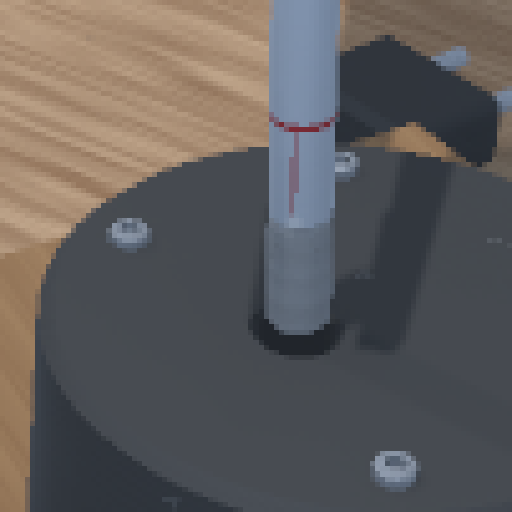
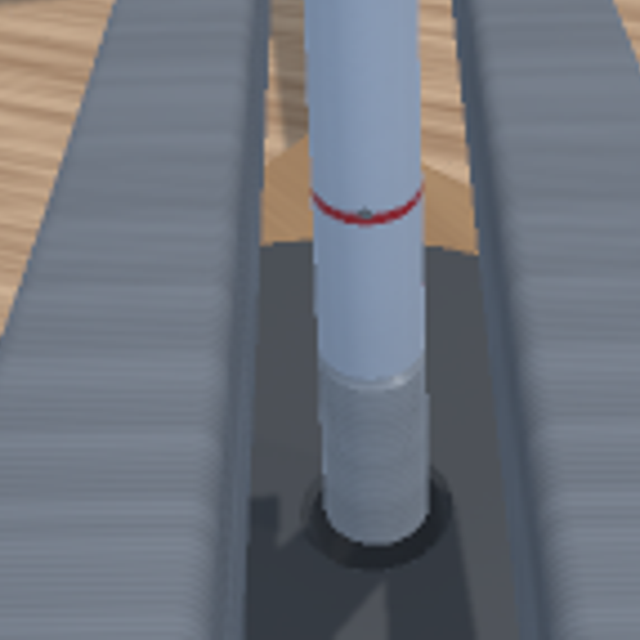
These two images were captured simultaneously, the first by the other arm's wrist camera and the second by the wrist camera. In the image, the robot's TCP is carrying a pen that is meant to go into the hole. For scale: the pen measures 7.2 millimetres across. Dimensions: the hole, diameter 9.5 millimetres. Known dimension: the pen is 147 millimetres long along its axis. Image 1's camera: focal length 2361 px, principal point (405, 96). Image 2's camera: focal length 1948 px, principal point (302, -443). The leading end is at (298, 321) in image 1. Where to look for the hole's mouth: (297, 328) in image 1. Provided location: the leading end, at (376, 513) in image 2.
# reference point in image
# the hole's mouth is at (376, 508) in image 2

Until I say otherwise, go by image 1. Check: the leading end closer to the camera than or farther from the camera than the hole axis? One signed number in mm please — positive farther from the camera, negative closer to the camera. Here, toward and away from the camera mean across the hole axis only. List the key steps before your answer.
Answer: Image 1: leading end at (298, 321), hole at (297, 328)
Image 2: leading end at (376, 513), hole at (376, 508)
Let g be the gap along the axis, d the offset away from image 1's camera, and s the offset to the right in image 1
s ≈ 0.0 mm
In image 1 it looks 0.8 mm out along the axis: 0.81 g + 0.59 d = 0.8
In image 2 it looks -0.4 mm out along the axis: 0.71 g - 0.7 d = -0.4
Solving: g = 0.3 mm, d = 0.9 mm
=> 0.9
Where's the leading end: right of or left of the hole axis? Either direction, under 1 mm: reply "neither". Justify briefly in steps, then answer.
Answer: Leading end at (298, 321), hole at (297, 328)
Gap along the axis ≈ 0.4 mm
Pushed straight in, it lands at (297, 324)
Its miss has a component of 0.2 px right
Scale that way ≈ 8.94 px/mm
Offset = 0.2 / 8.94 = 0.0 mm
=> neither
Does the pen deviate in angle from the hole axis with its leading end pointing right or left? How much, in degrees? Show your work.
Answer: Leading end at (298, 321)
30 mm back along its center line: (302, 88)
If it were straight, that would be at (324, 91)
The difference has a component of 22.1 px left
At about 9.47 px/mm, that's 22.1 / 9.47 = 2.3 mm
Its rear end leans asin(2.3 / 30) = 4° that way, so its leading end points right
=> right, 4°
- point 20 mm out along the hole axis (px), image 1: (314, 178)
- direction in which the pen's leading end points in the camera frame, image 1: [-0.04, 0.87, 0.49]
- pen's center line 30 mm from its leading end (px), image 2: (365, 146)
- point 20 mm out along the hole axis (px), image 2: (345, 271)
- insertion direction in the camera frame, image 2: [0.11, 0.94, 0.32]
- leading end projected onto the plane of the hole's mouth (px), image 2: (377, 517)
